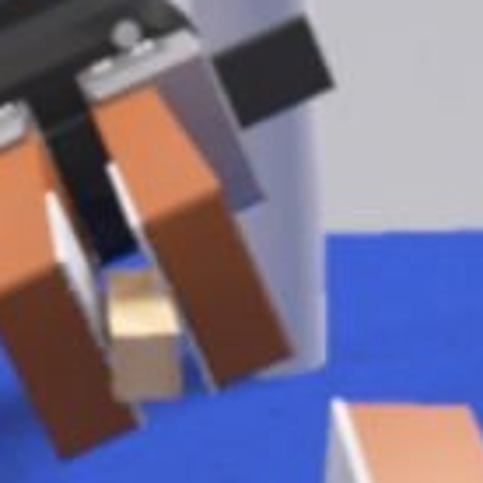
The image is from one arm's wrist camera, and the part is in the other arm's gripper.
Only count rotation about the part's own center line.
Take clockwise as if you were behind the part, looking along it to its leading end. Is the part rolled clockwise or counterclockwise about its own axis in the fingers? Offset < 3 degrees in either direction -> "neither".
Counterclockwise
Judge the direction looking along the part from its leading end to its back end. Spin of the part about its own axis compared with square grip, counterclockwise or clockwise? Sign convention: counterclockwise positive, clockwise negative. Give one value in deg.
-23
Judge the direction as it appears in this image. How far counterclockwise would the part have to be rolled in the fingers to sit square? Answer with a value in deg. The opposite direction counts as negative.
23
